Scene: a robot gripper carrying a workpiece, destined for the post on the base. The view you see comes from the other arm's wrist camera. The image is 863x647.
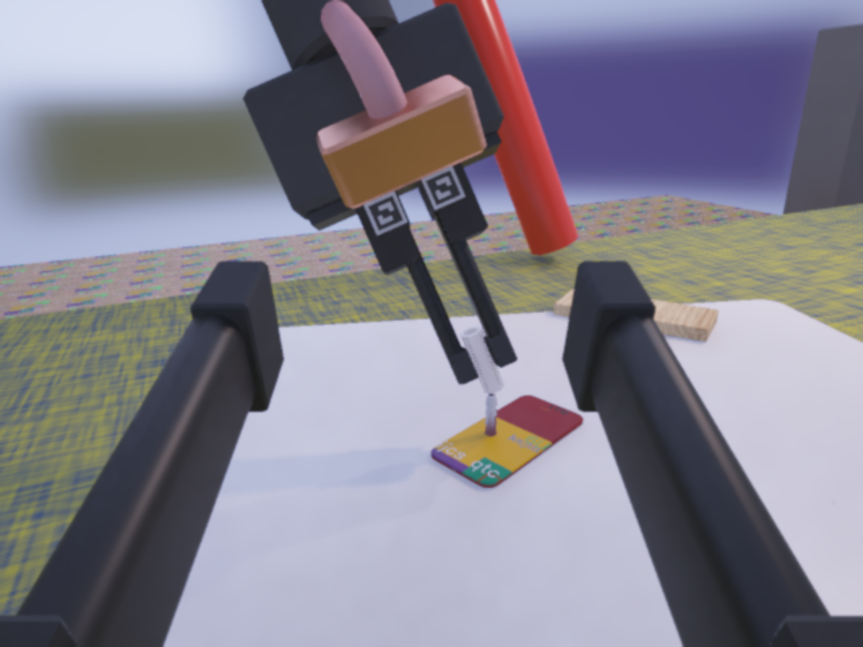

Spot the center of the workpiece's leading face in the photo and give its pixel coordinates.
[494, 388]
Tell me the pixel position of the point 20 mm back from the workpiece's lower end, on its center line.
[479, 352]
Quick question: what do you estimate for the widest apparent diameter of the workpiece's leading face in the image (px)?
21
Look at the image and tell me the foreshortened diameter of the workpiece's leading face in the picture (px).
10
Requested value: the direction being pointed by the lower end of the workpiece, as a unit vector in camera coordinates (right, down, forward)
[0.38, 0.87, 0.33]
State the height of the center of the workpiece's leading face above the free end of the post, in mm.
4.6
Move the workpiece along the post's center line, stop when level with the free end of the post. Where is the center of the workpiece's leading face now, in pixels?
[494, 396]
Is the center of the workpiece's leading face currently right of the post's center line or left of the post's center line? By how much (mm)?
1.3 mm right
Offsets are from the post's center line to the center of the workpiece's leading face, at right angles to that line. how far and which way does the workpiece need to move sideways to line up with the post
1.3 mm left
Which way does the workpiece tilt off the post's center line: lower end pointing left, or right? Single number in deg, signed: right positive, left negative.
20
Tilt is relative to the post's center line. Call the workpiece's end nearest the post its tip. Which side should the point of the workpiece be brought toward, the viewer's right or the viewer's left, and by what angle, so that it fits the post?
The viewer's left, 20°
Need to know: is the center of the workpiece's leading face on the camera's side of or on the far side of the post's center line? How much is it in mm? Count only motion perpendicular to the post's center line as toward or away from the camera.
1.4 mm to the camera's side
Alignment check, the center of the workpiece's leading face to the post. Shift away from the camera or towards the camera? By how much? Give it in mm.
1.4 mm away
